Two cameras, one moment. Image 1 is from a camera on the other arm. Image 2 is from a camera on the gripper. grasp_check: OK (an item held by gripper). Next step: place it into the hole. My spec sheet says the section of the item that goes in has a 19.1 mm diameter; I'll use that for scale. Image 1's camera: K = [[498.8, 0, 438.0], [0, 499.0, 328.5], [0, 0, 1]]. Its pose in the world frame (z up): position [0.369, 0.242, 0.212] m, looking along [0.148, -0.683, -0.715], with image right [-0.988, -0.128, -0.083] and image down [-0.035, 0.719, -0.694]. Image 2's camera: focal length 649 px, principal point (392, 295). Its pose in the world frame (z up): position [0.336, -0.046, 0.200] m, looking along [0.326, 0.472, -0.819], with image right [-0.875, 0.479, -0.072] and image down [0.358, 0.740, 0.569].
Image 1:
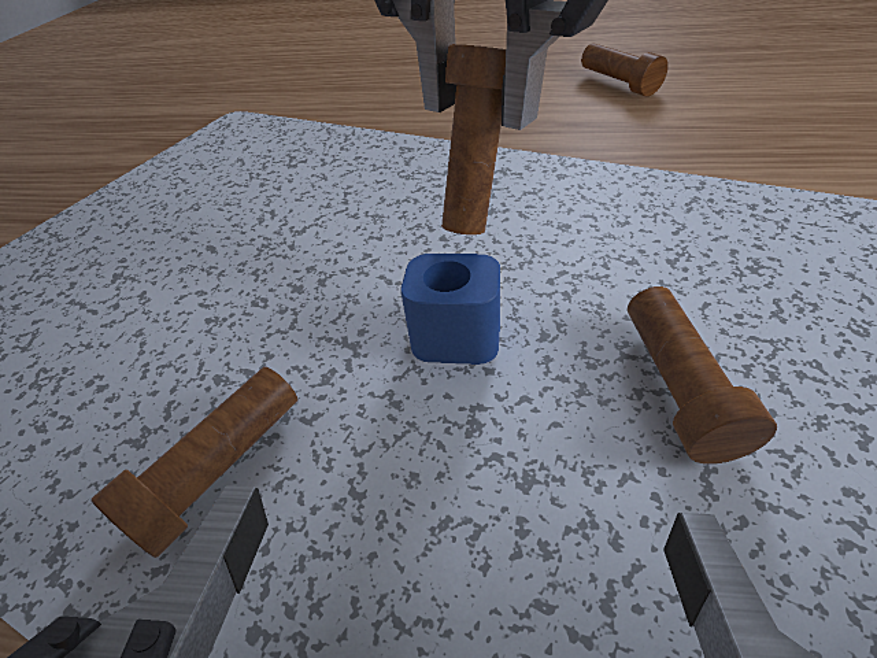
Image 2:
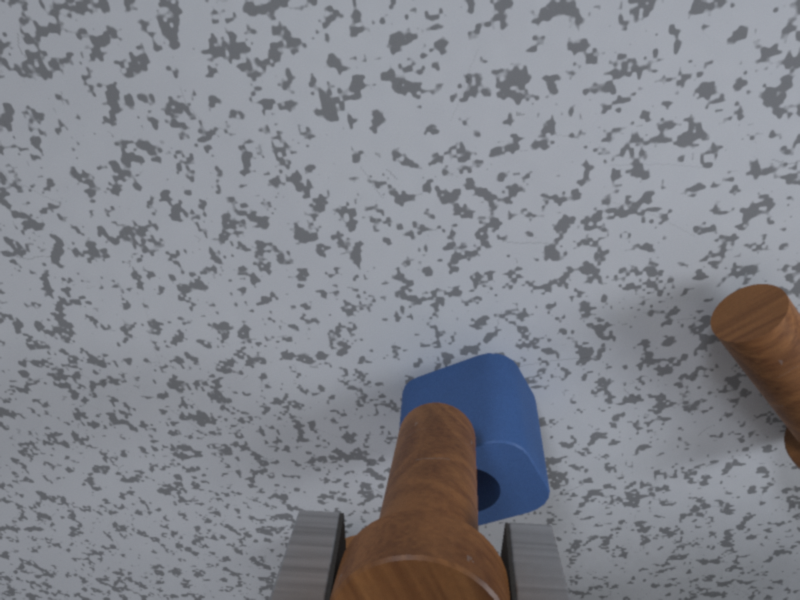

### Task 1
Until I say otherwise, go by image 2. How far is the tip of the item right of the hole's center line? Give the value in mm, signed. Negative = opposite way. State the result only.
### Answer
-7.4
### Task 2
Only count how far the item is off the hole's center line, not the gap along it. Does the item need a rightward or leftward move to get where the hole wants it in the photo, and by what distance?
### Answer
Rightward, 7.4 mm
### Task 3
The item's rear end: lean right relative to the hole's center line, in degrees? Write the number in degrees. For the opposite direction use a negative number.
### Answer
-1
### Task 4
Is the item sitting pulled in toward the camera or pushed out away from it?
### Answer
Pulled in toward the camera, 25.8 mm.
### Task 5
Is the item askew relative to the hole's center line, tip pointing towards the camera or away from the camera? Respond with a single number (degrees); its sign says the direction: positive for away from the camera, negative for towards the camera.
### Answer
22
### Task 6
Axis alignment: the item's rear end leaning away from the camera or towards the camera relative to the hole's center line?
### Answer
Towards
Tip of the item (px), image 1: (463, 228)
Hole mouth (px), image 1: (446, 276)
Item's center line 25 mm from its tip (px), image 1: (471, 168)
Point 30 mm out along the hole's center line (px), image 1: (440, 212)
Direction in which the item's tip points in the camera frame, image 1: [-0.10, 0.89, 0.45]
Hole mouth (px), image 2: (465, 490)
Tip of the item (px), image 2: (436, 438)
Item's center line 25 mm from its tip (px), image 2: (431, 490)
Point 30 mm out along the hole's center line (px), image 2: (467, 593)
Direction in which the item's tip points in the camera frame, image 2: [0.11, -0.23, 0.97]
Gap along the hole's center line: 4.7 mm
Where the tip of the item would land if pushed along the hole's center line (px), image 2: (437, 424)
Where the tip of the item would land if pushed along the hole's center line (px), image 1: (463, 237)
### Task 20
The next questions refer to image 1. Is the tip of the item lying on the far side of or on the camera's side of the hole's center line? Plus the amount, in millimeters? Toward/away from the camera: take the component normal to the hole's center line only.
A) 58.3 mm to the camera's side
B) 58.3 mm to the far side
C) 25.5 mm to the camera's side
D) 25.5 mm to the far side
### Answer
D
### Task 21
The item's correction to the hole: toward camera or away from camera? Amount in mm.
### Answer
Toward camera, 25.5 mm.
